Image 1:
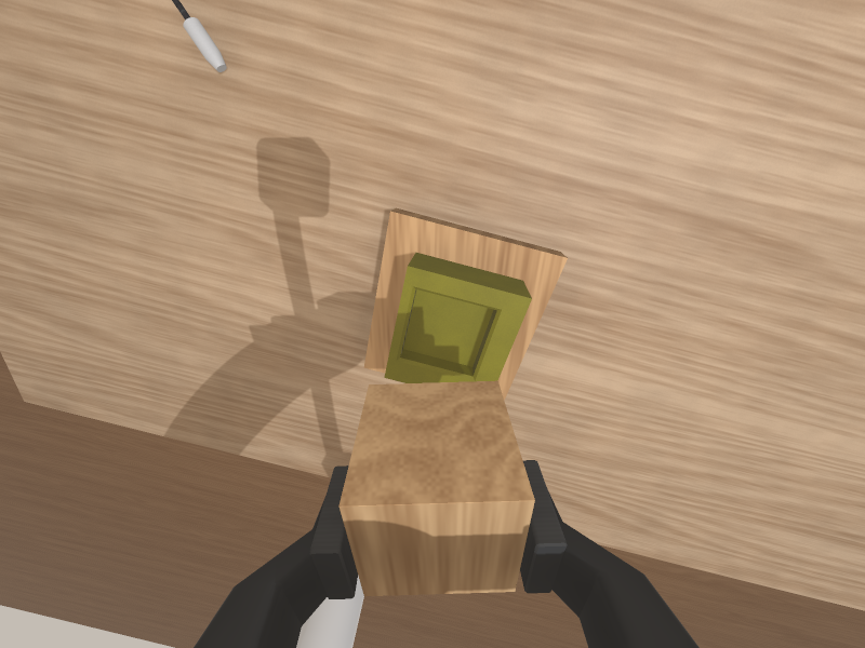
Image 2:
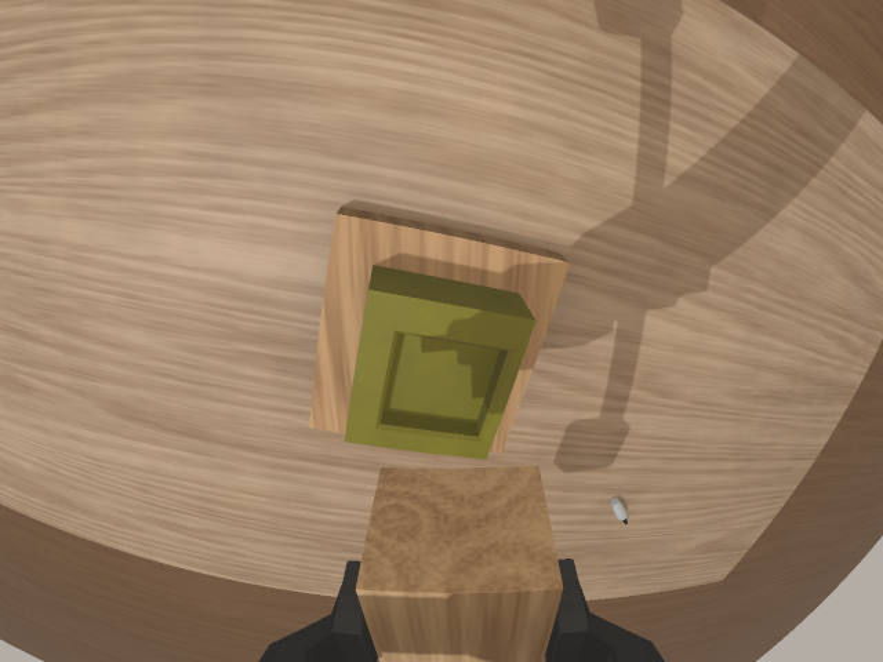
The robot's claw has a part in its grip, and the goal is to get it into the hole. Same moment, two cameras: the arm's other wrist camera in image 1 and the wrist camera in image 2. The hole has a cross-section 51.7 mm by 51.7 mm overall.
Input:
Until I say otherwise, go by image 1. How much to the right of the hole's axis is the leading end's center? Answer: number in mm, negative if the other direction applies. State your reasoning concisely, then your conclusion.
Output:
Leading end at (434, 428), hole at (445, 336)
Gap along the axis ≈ 79.9 mm
Pushed straight in, it lands at (446, 336)
Its miss has a component of 0.9 px right
Scale that way ≈ 1.55 px/mm
Offset = 0.9 / 1.55 = 0.6 mm
Answer: 0.6
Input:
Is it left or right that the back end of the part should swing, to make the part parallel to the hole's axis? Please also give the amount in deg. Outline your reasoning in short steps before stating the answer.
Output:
Leading end at (434, 428)
30 mm back along its center line: (436, 498)
If it were straight, that would be at (426, 495)
The difference has a component of 11.1 px right
At about 3.02 px/mm, that's 11.1 / 3.02 = 3.7 mm
Its back end leans asin(3.7 / 30) = 7° that way, so its leading end points left
Answer: 7 degrees left
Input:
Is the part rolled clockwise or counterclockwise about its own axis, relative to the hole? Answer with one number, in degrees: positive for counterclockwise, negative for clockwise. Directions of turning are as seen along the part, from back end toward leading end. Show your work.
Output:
Across its leading end, its midline runs from (375, 430) to (493, 426)
Matched to the hole, that would run from (376, 419) to (490, 437)
So it's rolled about 15° counterclockwise
Answer: 15
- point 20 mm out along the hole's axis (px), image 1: (443, 353)
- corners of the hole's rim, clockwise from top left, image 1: (415, 290), (497, 311), (472, 378), (399, 359)
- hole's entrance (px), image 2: (442, 391)
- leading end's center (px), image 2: (460, 520)
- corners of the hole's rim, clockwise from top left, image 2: (398, 335), (508, 353), (479, 438), (380, 426)
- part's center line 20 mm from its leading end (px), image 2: (460, 566)
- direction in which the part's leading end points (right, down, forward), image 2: [0.00, -0.39, 0.92]
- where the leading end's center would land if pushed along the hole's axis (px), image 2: (440, 392)
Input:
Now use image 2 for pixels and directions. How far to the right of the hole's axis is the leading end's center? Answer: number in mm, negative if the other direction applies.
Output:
-0.6
